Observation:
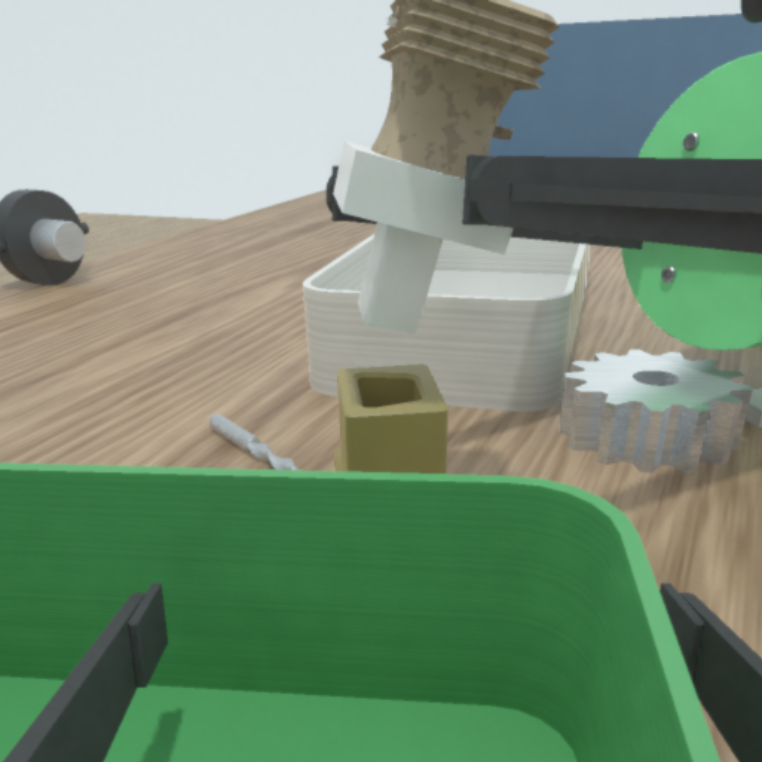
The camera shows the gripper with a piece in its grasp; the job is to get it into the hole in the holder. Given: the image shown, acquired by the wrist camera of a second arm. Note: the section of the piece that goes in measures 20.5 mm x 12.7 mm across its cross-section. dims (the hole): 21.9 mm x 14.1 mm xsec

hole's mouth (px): x=389, y=387
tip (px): x=386, y=320
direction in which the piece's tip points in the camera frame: [-0.24, 0.85, 0.46]
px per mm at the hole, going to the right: 4.2
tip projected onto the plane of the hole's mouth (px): x=387, y=383
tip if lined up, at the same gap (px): x=388, y=323
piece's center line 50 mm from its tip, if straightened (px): x=382, y=63
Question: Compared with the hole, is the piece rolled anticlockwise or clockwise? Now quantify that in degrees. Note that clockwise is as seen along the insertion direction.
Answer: 0°
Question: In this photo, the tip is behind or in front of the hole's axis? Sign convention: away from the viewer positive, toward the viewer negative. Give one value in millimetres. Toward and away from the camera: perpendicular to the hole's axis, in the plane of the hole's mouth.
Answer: 2.8
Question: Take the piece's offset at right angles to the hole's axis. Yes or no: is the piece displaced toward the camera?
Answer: No
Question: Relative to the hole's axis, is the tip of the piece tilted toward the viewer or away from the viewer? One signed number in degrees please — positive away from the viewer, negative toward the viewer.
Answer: -3
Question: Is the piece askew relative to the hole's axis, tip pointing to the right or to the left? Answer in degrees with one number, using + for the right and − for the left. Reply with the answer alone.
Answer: -16
